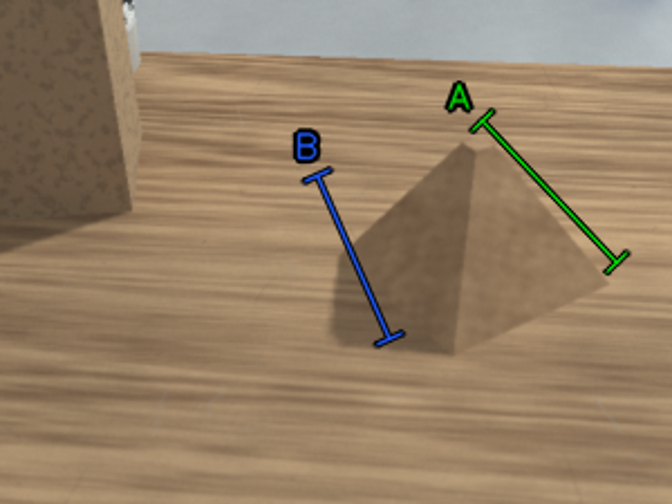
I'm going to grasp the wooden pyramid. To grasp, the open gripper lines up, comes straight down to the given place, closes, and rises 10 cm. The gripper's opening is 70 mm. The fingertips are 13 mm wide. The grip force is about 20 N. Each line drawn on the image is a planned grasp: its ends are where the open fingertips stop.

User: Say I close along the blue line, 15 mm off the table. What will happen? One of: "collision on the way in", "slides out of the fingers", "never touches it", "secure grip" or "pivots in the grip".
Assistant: never touches it
